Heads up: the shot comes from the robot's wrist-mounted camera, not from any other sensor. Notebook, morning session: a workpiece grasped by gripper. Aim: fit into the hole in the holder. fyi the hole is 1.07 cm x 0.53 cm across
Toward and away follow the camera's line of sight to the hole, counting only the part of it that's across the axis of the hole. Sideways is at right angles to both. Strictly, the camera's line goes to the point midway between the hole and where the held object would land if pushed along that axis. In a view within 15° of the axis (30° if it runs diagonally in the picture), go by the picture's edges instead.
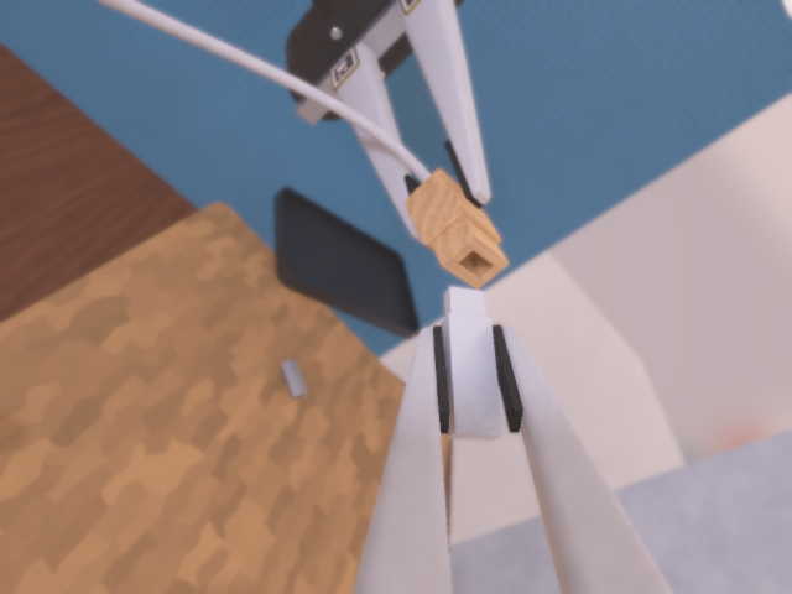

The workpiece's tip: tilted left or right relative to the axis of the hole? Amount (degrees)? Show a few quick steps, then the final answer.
Tip at [463, 291]
30 mm back along its center line: [472, 406]
If it were straight, that would be at [512, 389]
The difference has a component of 45.2 px left
At about 4.47 px/mm, that's 45.2 / 4.47 = 10.1 mm
Its tail end leans asin(10.1 / 30) = 20° that way, so its tip points right
=> 20° right
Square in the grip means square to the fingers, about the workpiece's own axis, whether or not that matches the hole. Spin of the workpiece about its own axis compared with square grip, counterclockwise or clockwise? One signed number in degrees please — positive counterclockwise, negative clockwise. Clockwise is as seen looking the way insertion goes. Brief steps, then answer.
Across its tip, its midline runs from [447, 289] to [479, 294]
Square in the fingers, that would run from [446, 292] to [480, 291]
So it's rolled about 18° clockwise
=> -18
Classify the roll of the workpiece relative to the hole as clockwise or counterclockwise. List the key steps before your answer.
Across its tip, its midline runs from [447, 289] to [479, 294]
Matched to the hole, that would run from [453, 285] to [473, 297]
So it's rolled about 33° counterclockwise
=> counterclockwise
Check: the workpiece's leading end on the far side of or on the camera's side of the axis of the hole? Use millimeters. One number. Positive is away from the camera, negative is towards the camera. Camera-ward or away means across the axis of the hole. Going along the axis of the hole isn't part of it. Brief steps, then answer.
Tip at [463, 291], hole at [476, 265]
Gap along the axis ≈ 8.7 mm
Pushed straight in, it lands at [452, 268]
Its miss has a component of 8.3 px towards the camera
Scale that way ≈ 2.37 px/mm
Offset = 8.3 / 2.37 = 3.5 mm
=> -3.5
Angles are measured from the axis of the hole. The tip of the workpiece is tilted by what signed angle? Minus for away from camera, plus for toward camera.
+7°
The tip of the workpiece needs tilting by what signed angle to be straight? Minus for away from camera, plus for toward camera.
-7°
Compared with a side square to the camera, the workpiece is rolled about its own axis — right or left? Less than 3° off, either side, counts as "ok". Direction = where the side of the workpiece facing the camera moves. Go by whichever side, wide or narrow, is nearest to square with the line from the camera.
right
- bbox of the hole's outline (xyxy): [458, 251, 494, 278]
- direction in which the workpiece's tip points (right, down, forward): [0.00, -0.89, 0.47]
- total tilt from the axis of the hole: 21°
